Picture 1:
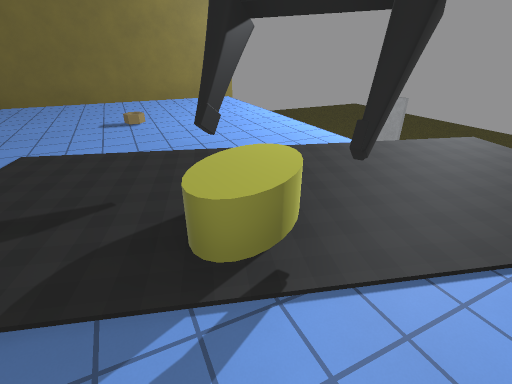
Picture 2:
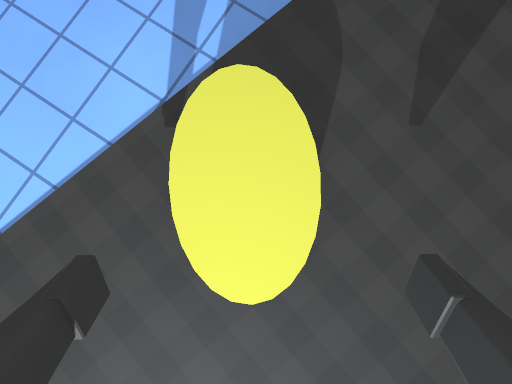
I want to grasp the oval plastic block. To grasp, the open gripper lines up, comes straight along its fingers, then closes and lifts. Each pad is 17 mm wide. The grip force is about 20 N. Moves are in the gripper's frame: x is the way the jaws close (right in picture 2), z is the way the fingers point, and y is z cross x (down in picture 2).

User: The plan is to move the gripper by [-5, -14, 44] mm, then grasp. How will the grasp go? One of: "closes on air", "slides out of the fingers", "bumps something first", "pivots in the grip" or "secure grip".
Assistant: secure grip

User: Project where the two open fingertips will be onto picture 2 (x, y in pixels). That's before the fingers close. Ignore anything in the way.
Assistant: [130, 182] and [360, 182]

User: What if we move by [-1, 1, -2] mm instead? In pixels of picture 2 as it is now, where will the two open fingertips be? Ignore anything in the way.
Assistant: [99, 280] and [408, 279]
